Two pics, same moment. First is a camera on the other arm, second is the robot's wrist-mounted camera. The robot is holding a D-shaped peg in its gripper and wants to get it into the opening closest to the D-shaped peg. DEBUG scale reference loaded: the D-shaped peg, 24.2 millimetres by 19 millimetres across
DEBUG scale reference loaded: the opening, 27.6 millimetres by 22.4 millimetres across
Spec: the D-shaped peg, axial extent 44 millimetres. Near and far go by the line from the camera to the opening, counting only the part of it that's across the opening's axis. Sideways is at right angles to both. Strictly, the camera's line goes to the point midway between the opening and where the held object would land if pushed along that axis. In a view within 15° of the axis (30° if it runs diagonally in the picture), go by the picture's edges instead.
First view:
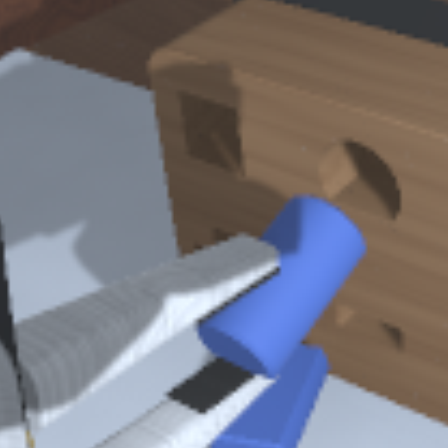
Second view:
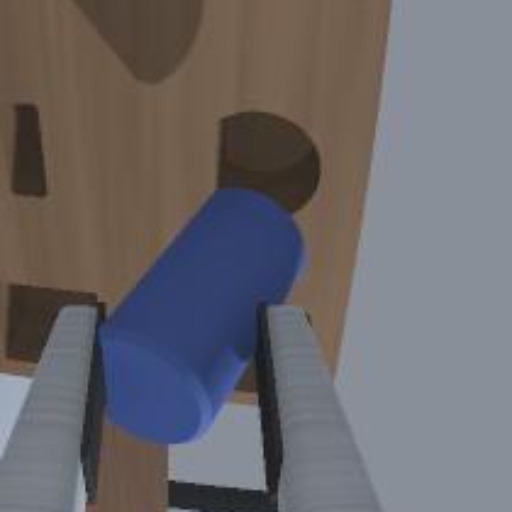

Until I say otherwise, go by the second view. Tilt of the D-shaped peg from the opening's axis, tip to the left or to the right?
Right

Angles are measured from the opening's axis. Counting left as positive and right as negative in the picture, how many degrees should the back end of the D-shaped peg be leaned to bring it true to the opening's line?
-18°

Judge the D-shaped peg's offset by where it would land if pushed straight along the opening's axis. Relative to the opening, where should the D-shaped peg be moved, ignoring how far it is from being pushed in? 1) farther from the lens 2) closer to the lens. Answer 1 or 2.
2

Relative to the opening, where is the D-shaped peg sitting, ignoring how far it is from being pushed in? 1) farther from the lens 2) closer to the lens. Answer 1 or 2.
1

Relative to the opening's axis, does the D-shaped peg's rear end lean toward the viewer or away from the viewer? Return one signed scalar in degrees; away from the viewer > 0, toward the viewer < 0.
1

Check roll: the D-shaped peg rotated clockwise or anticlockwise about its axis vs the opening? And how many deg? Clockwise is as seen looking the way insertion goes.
0°

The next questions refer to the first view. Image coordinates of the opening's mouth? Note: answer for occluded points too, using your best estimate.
(359, 184)

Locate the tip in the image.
(328, 224)

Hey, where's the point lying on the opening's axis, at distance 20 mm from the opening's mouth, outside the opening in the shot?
(315, 221)

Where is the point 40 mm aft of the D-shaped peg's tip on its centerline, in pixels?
(242, 340)

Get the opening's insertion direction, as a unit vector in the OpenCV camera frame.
[0.51, -0.51, 0.70]

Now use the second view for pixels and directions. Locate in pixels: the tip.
(248, 239)

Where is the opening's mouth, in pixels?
(256, 169)

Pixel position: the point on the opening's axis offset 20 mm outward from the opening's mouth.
(248, 224)

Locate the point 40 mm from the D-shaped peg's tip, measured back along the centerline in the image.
(150, 375)

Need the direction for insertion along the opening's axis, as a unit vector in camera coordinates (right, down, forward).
[0.17, -0.53, 0.83]

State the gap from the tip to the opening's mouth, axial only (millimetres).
19.5 mm

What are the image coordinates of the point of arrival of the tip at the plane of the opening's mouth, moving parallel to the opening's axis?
(256, 184)

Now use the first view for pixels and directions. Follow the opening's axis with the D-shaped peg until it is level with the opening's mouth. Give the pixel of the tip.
(371, 188)
